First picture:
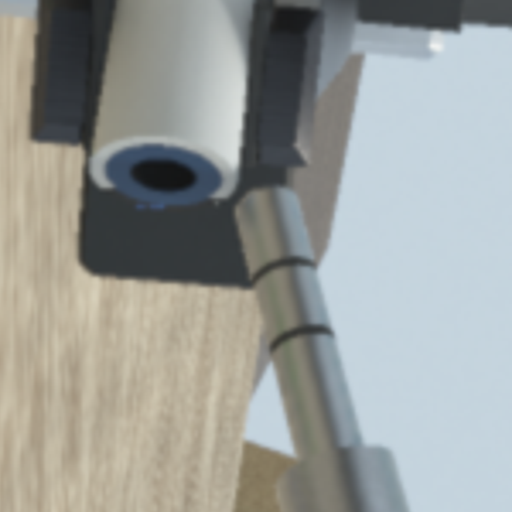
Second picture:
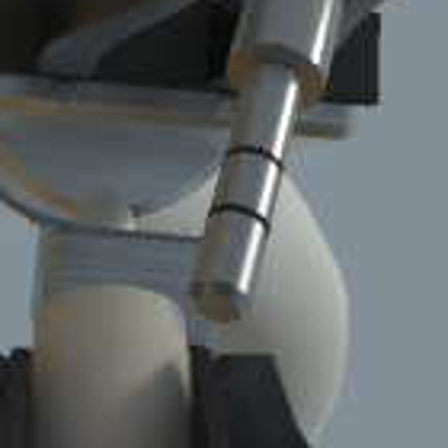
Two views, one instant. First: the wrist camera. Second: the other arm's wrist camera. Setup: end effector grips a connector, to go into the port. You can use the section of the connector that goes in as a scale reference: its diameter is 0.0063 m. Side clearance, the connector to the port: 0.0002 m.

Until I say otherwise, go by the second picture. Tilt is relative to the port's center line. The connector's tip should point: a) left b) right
b
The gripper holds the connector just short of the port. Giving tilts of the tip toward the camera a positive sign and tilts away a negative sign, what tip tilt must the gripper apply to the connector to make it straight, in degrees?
-5°
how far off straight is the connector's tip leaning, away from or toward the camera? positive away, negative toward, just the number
-5°
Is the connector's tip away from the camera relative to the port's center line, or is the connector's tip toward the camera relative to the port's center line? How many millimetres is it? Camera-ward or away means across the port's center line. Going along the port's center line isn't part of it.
Toward, 1 mm
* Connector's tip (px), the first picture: [264, 198]
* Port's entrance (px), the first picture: [163, 175]
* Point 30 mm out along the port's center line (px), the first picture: [125, 465]
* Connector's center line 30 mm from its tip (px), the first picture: [335, 472]
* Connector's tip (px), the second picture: [217, 308]
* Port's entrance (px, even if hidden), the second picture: [109, 323]
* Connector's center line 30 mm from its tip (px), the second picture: [275, 78]
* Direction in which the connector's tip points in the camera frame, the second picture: [-0.27, 0.63, -0.73]
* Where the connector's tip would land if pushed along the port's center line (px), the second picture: [217, 316]
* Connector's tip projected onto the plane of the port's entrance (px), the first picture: [265, 191]
